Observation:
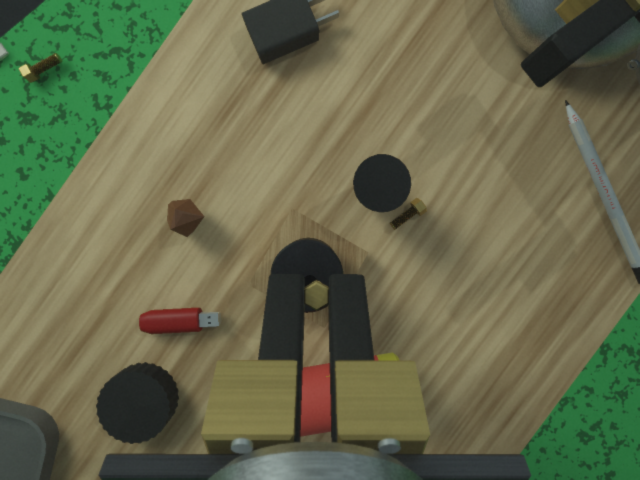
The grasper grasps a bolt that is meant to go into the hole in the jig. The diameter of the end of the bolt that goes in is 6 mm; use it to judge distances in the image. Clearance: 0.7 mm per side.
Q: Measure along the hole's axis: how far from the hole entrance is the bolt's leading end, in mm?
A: Unclear from nearly end-on: about 13 to 35 mm. A look from the side would help.
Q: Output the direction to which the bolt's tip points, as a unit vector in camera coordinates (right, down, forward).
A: [-0.01, -0.03, 1.00]
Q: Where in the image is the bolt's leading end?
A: (316, 287)
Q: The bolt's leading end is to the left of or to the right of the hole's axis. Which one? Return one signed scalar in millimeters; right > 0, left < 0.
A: 3
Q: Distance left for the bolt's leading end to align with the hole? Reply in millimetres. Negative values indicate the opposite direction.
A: 3
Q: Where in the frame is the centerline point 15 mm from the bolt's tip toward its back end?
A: (316, 293)
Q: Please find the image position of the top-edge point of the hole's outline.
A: (309, 275)
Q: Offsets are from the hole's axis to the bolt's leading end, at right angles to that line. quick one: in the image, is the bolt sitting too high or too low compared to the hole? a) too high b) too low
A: a
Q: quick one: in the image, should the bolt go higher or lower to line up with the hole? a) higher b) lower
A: b
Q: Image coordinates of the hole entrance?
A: (309, 282)
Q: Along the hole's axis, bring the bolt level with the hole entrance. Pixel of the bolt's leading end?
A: (316, 278)
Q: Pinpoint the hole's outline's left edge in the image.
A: (302, 282)
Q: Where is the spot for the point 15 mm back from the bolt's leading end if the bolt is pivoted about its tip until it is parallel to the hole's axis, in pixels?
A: (316, 293)
